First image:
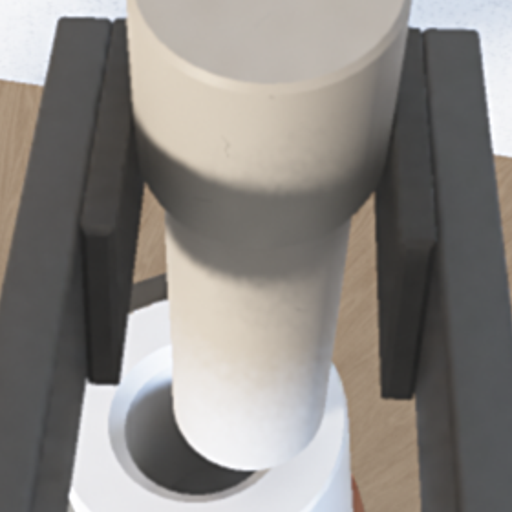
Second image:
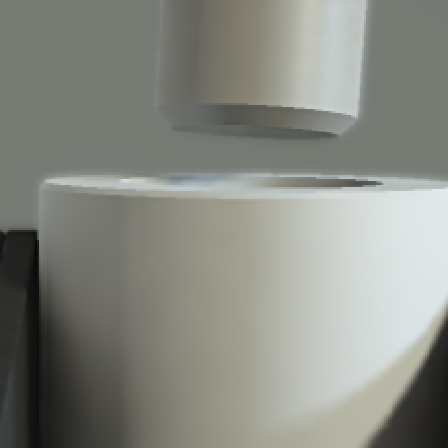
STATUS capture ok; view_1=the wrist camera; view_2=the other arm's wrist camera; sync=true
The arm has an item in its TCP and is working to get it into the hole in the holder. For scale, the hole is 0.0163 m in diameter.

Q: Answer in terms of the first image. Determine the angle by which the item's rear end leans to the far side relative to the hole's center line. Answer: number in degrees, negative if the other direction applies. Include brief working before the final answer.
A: If it were straight, the item would be seen about 28° from end-on
It's seen about 25° from end-on
Its rear end leans 28 - 25 = 3° to the near side, so its leading end points to the far side
=> -3
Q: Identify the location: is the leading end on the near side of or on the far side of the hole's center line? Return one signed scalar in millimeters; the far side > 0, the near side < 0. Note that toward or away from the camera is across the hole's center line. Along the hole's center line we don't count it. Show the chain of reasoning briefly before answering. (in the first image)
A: The first image: leading end at [248, 405], hole at [198, 419]
The second image: leading end at [254, 132], hole at [250, 181]
Let g be the gap along the axis, d the offset away from the first image's camera, and s the offset to the right in the first image
s ≈ 5.4 mm
In the first image it looks 0.3 mm out along the axis: 0.47 g + 0.88 d - 0.03 s = 0.3
In the second image it looks 3.7 mm out along the axis: 1.0 g - 0.01 d + 0.04 s = 3.7
Solving: g = 3.5 mm, d = -1.3 mm
=> -1.3
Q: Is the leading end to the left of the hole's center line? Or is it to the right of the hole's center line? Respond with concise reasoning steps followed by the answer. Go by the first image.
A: Leading end at [248, 405], hole at [198, 419]
Gap along the axis ≈ 3.5 mm
Pushed straight in, it lands at [251, 420]
Its miss has a component of 51.5 px right
Scale that way ≈ 9.48 px/mm
Offset = 51.5 / 9.48 = 5.4 mm
=> right
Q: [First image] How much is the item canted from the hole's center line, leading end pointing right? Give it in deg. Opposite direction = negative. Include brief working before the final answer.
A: Leading end at [248, 405]
50 mm back along its center line: [261, 128]
If it were straight, that would be at [201, 105]
The difference has a component of 54.3 px right
At about 12.98 px/mm, that's 54.3 / 12.98 = 4.2 mm
Its rear end leans asin(4.2 / 50) = 5° that way, so its leading end points left
=> -5
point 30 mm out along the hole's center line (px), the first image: [165, 266]
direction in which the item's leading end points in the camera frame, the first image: [0.04, 0.47, 0.88]
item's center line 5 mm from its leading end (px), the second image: [258, 65]
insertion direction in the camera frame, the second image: [-0.01, 0.97, 0.24]
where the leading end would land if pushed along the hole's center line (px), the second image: [253, 178]
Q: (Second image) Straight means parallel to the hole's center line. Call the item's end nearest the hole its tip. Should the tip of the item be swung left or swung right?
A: It should be swung right.
